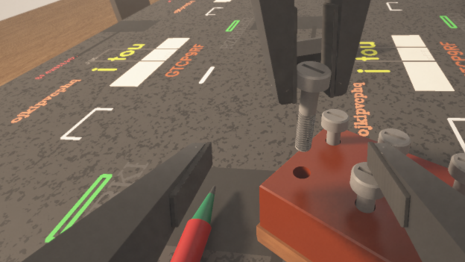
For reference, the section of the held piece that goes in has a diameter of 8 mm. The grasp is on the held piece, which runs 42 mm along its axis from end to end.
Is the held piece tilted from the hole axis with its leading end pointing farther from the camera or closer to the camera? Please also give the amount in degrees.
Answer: farther, 6 degrees
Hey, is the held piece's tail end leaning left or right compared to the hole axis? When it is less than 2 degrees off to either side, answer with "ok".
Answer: right
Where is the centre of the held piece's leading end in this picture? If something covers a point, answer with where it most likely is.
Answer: [302, 146]
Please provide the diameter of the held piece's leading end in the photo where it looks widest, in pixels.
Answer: 16 px
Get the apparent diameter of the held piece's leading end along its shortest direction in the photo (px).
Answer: 11 px
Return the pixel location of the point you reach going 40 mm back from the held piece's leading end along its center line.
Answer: [312, 73]
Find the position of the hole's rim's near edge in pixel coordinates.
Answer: [301, 178]
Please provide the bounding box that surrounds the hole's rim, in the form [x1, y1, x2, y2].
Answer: [292, 166, 310, 178]
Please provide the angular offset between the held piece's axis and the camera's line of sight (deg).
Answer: 47 degrees
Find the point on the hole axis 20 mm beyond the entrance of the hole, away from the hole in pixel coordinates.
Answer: [303, 138]
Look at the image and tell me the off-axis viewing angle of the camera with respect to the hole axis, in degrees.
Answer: 49 degrees
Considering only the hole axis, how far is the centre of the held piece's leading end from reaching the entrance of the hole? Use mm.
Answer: 14.8 mm
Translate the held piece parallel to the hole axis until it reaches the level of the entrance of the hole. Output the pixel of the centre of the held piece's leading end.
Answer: [301, 171]
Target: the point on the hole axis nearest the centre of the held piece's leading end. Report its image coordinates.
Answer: [303, 147]
